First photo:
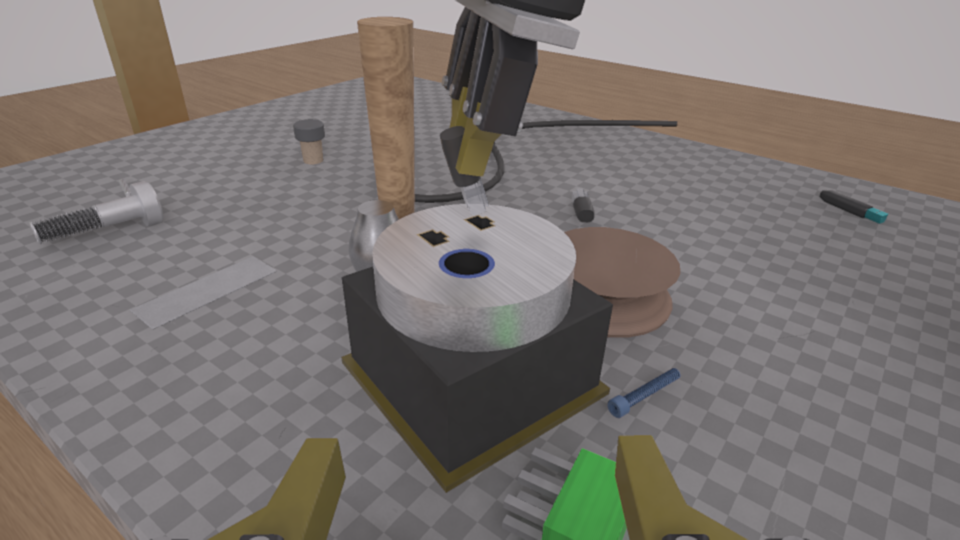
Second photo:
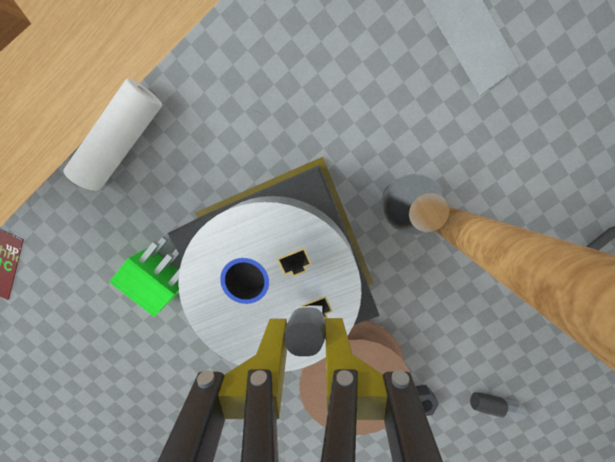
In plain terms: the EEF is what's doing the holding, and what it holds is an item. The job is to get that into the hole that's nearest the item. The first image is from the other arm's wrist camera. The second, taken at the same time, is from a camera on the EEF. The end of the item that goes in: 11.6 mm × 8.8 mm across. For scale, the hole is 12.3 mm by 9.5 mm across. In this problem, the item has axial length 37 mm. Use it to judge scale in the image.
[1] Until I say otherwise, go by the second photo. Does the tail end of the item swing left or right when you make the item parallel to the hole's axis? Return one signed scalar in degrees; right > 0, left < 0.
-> 1
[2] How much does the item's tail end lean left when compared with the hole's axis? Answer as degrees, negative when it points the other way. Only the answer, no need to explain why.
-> 1
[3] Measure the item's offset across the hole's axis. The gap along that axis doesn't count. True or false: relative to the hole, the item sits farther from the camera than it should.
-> False
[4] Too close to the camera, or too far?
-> Too close.
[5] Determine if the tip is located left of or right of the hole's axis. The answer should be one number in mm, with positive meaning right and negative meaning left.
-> -3.0
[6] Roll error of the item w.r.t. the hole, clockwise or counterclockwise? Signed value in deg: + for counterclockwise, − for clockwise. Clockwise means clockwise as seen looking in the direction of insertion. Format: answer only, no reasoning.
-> -21
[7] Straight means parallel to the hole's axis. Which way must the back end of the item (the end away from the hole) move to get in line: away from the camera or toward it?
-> Away from the camera
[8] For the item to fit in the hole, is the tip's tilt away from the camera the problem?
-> Yes
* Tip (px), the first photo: [476, 208]
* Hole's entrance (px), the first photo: [479, 222]
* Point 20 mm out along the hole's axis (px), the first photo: [480, 182]
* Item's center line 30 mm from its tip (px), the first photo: [457, 148]
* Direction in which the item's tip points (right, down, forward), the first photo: [0.26, 0.77, 0.58]
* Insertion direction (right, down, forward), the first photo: [-0.02, 0.84, 0.53]
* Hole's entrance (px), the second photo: [315, 308]
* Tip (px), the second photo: [309, 313]
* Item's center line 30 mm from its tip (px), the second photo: [305, 333]
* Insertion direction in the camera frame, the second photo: [0.04, -0.24, 0.97]
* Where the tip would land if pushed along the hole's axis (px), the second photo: [309, 304]
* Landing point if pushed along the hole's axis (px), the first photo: [475, 226]
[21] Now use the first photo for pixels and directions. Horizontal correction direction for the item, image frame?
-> right
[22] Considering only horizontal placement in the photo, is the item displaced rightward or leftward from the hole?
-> It's displaced leftward.
